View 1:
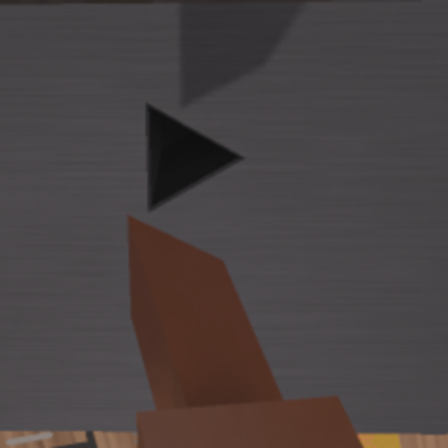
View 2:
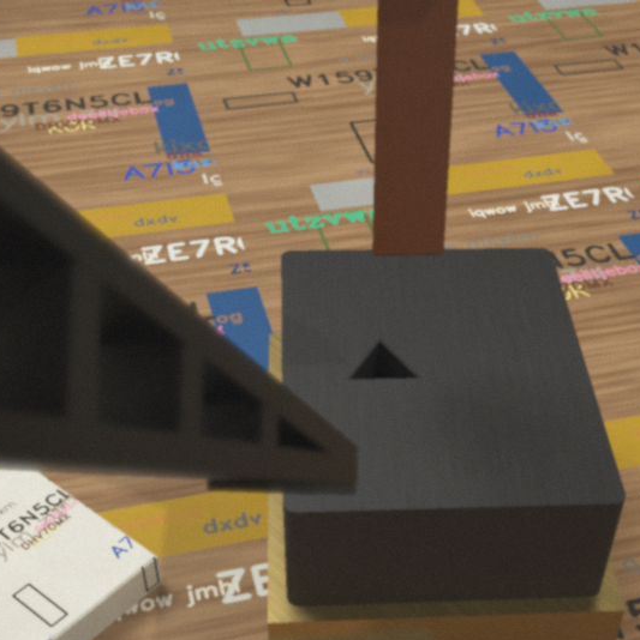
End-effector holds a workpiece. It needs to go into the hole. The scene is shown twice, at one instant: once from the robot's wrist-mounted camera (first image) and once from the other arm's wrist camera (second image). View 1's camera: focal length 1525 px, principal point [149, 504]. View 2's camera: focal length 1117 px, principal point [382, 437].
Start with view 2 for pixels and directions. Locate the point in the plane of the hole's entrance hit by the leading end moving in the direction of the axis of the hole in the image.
[399, 367]
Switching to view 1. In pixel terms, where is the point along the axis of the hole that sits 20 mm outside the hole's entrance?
[173, 201]
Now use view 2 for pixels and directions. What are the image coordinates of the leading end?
[406, 248]
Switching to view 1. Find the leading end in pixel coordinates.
[159, 262]
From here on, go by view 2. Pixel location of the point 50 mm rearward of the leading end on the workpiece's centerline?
[415, 13]
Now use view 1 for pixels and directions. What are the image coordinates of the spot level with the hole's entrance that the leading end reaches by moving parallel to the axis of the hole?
[172, 182]
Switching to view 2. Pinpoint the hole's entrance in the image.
[382, 364]
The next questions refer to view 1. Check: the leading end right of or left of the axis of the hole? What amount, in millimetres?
Left, 0.6 mm
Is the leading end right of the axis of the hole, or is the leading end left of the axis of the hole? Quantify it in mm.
Left, 0.6 mm
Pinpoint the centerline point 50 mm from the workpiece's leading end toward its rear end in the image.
[215, 425]
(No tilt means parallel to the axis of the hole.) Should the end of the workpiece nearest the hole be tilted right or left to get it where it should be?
right
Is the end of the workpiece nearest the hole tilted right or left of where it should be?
left
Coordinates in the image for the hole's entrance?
[179, 158]
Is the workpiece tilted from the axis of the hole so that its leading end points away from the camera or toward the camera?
Away
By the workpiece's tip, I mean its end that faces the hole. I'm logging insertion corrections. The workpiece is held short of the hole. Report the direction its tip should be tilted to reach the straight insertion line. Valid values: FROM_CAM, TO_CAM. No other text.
TO_CAM
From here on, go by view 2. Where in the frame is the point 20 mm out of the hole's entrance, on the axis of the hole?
[385, 298]
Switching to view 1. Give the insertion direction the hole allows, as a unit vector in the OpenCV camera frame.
[0.06, -0.51, 0.86]
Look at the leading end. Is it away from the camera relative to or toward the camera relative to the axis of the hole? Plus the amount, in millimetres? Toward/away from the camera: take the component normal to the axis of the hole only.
Away, 4.1 mm
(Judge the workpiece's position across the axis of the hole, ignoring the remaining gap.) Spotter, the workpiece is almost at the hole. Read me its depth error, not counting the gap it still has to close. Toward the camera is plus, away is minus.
-4.1 mm
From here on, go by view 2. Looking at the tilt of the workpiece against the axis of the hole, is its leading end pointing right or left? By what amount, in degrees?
Right, 1°
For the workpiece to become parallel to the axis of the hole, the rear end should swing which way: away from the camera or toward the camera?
Toward
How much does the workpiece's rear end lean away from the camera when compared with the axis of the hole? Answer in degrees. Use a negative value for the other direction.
11
